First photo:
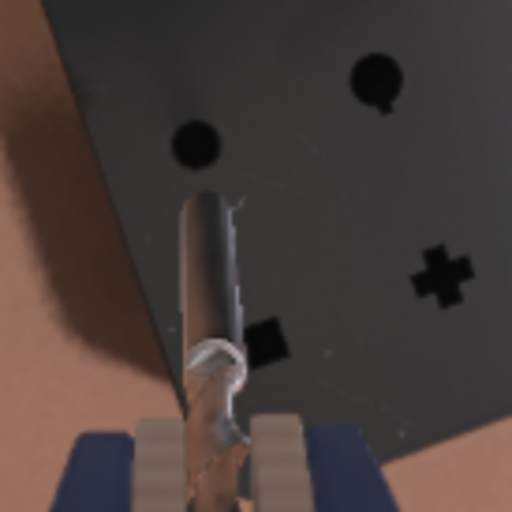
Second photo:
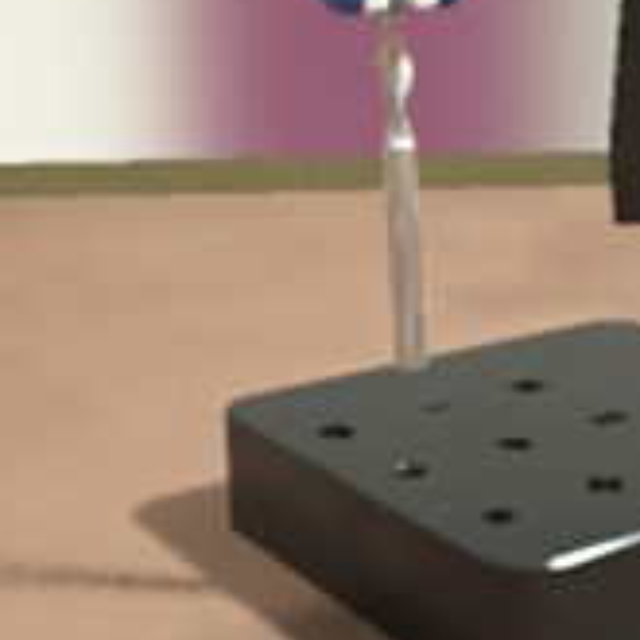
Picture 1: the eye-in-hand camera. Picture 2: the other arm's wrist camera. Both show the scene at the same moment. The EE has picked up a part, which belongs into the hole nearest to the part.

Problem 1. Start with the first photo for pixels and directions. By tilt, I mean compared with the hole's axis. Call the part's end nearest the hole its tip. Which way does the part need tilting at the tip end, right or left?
Left
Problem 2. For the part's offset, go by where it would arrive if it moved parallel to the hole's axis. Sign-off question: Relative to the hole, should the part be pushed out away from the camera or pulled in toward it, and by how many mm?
In toward the camera, 1.1 mm
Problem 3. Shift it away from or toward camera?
Toward
